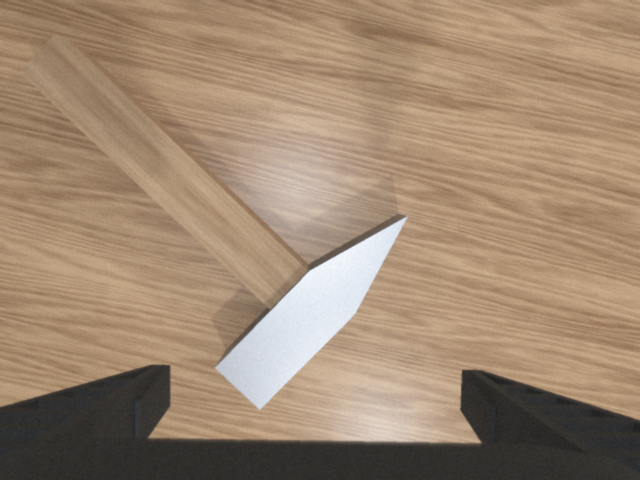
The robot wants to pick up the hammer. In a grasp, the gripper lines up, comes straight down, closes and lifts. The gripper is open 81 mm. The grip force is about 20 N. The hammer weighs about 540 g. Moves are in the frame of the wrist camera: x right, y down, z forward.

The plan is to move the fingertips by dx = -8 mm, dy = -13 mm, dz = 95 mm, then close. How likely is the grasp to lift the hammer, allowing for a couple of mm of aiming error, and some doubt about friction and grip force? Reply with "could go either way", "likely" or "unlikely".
could go either way
